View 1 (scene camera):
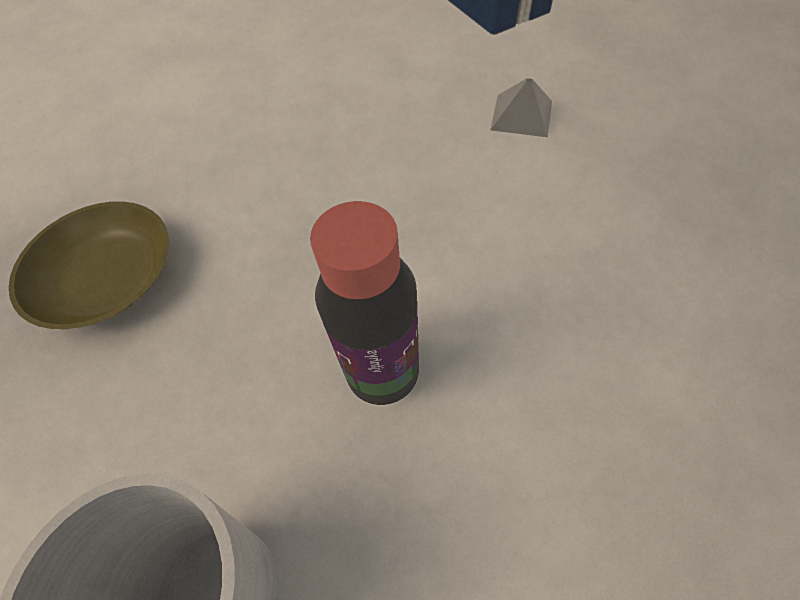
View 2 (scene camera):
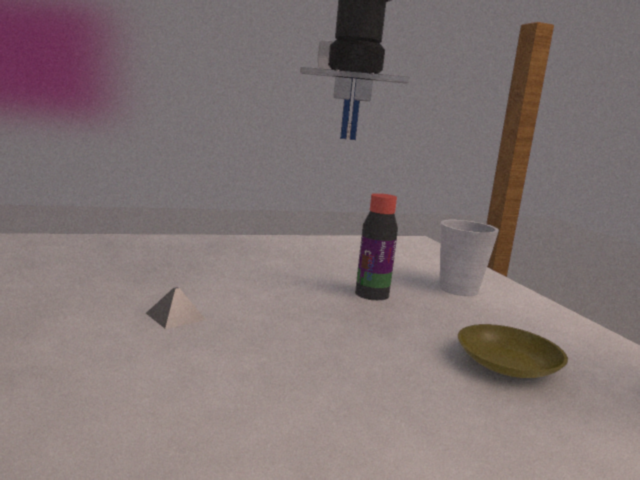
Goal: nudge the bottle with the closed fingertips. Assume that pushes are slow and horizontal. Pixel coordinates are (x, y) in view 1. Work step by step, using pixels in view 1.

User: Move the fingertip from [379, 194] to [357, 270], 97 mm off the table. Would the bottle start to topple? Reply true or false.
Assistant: Center of mass: [372, 324]
The push is 97 mm up, and the edge of the base is 19 mm past the center of mass.
Tipping takes table friction over about 0.2, and most tables have more.
Answer: true
